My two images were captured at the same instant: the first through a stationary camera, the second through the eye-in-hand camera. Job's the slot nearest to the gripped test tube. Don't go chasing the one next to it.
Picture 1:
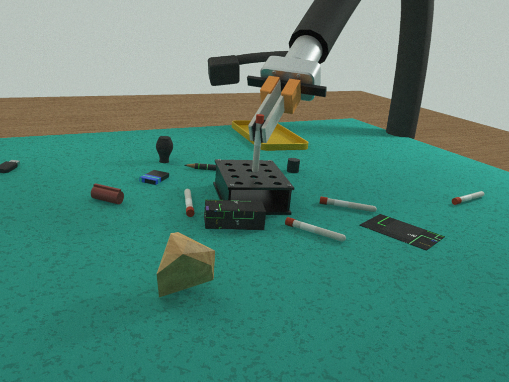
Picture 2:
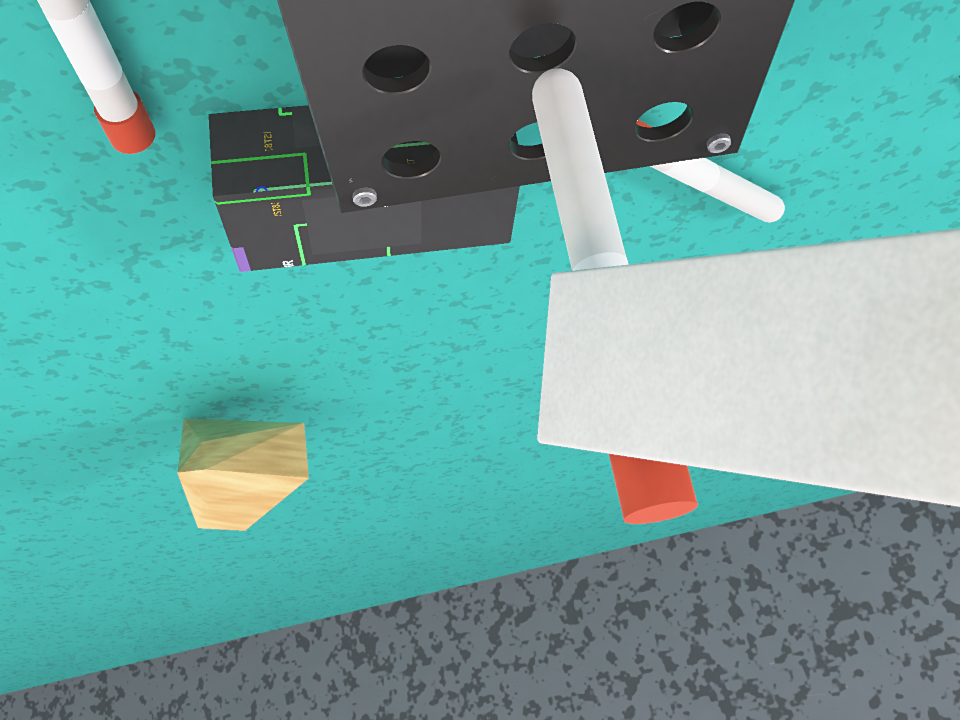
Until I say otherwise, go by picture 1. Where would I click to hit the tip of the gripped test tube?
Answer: [254, 172]
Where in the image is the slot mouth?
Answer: [254, 176]
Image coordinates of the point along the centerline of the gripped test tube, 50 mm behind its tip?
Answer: [258, 133]
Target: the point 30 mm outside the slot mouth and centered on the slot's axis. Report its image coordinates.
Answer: [256, 153]
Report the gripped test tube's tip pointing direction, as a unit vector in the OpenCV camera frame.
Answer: [-0.09, 0.93, 0.35]
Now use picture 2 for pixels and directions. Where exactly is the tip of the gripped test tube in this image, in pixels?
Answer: [552, 75]
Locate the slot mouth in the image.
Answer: [542, 49]
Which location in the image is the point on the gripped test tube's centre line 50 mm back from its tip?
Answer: [620, 351]
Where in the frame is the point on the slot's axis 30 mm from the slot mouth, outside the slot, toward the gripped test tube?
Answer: [579, 200]
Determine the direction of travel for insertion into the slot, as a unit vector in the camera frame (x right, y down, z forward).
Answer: [-0.16, -0.90, 0.40]
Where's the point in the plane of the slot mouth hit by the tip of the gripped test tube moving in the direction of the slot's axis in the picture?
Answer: [546, 50]
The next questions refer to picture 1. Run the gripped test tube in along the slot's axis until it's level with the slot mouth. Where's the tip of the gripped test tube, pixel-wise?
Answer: [254, 176]
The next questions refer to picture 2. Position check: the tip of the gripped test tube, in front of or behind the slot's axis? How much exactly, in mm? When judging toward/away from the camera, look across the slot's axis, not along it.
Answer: Behind, 1 mm
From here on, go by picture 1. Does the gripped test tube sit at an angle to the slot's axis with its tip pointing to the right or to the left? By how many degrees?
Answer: 0°
